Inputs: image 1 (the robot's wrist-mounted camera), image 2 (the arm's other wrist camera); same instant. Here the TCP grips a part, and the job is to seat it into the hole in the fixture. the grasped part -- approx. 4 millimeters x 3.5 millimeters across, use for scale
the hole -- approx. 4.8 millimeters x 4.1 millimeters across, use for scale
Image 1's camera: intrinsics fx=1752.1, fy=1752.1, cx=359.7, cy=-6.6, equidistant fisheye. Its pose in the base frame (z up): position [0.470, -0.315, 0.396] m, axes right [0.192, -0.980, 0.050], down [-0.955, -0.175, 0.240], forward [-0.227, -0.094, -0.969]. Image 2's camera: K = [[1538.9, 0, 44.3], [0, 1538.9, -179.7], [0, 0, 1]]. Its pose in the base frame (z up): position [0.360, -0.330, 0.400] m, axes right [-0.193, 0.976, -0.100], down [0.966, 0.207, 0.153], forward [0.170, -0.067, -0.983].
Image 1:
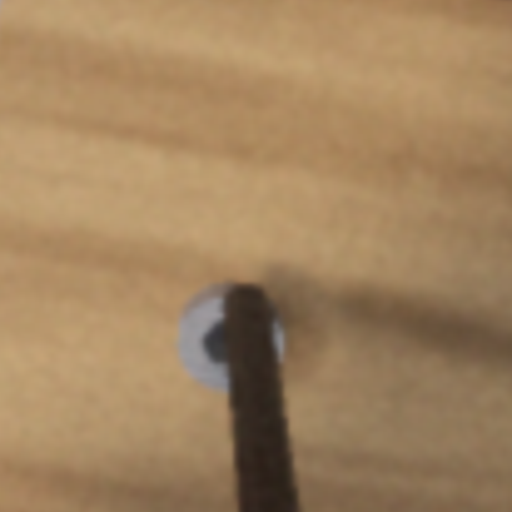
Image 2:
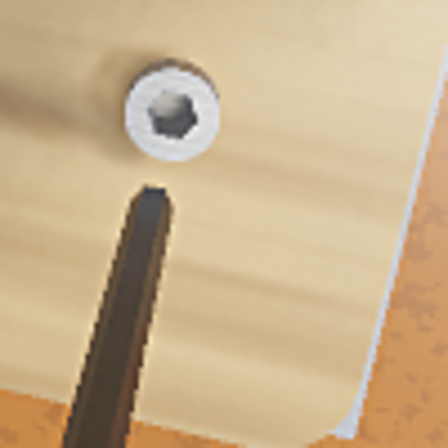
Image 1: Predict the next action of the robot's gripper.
Tilt the part's back end 3° left and 2° closer to the camera, pivoting on its tip. Roll it 2° clockwise, as seen from its back end. Move the part 1.2 mm left and 6.4 mm farther from the camera. Then slide it straight in.
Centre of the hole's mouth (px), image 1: (230, 345)
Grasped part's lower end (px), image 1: (246, 302)
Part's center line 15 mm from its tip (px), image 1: (256, 395)
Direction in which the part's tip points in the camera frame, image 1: [-0.11, -0.28, 0.95]
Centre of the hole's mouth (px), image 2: (172, 115)
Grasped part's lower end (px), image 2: (152, 204)
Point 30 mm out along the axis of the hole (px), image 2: (164, 256)
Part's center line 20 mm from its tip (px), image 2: (129, 297)
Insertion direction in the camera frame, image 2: [0.10, -0.15, 0.98]
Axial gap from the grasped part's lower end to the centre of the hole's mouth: 5.5 mm
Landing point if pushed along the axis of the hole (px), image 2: (154, 180)
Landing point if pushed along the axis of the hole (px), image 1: (247, 274)
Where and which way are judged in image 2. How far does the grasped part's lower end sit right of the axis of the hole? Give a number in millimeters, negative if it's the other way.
-1.3
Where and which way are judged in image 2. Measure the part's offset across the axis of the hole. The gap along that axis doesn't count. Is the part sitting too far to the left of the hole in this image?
Yes
